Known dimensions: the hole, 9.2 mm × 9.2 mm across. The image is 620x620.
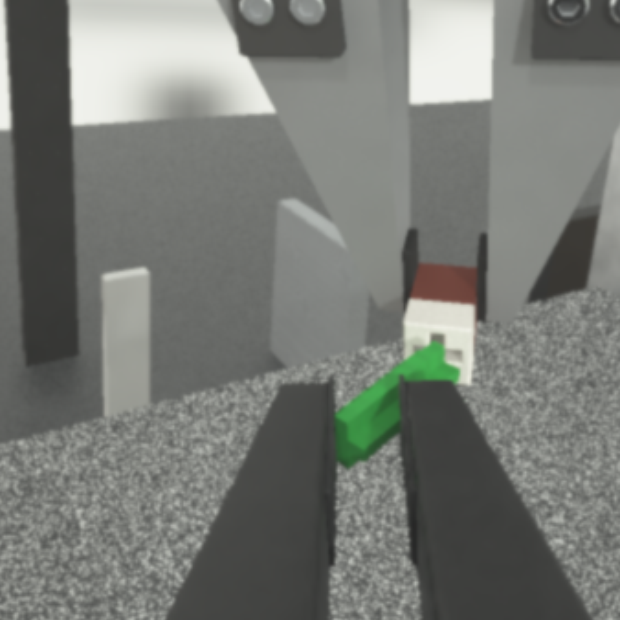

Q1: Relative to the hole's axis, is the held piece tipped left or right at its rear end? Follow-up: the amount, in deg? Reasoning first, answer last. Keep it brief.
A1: Leading end at (438, 364)
20 mm back along its center line: (366, 422)
If it were straight, that would be at (424, 444)
The difference has a component of 61.5 px left
At about 6.47 px/mm, that's 61.5 / 6.47 = 9.5 mm
Its rear end leans asin(9.5 / 20) = 28° that way, so its leading end points right
Answer: left, 28°
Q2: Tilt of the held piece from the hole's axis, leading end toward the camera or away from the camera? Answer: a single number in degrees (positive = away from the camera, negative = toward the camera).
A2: -3
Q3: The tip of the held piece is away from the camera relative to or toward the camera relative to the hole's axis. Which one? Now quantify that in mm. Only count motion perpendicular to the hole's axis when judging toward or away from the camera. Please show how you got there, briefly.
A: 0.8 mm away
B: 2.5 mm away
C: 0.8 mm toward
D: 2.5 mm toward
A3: Leading end at (438, 364), hole at (436, 354)
Gap along the axis ≈ 5.9 mm
Pushed straight in, it lands at (442, 344)
Its miss has a component of 10.9 px toward the camera
Scale that way ≈ 4.43 px/mm
Offset = 10.9 / 4.43 = 2.5 mm
Answer: D
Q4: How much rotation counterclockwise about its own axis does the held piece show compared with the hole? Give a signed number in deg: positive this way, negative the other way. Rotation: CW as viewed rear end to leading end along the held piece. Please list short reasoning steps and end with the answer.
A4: Across its leading end, its midline runs from (418, 355) to (459, 374)
Matched to the hole, that would run from (418, 355) to (459, 374)
So it's rolled about 0°
Answer: 0
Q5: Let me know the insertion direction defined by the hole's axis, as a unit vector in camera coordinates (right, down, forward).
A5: [0.25, -0.36, 0.90]
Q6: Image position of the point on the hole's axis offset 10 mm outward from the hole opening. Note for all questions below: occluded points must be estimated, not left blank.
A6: (430, 389)
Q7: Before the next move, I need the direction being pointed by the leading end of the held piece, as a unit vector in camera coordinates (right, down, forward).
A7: [0.68, -0.27, 0.68]
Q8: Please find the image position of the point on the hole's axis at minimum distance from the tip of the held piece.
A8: (433, 374)
